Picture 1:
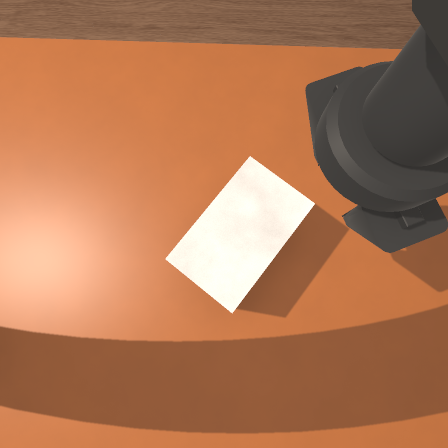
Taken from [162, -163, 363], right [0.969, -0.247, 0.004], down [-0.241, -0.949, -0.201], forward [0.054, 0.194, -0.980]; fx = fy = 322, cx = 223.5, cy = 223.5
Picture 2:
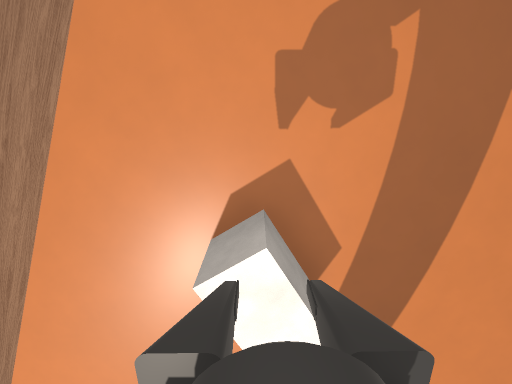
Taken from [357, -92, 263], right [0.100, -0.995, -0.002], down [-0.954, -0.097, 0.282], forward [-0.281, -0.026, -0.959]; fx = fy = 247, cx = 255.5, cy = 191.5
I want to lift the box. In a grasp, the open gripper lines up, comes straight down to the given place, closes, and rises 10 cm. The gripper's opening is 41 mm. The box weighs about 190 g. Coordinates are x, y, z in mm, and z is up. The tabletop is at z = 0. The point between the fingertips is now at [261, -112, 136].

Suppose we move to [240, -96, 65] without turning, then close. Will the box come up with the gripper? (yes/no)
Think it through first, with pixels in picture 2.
Open fingertips: [224, 253] and [269, 253]
Their height above the table: 65 mm
Way in: a finger hits the box at [271, 271].
Answer: no

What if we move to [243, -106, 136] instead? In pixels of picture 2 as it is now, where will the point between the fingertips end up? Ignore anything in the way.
[260, 309]

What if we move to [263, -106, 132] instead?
[262, 278]

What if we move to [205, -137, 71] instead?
[287, 294]

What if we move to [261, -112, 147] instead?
[274, 299]
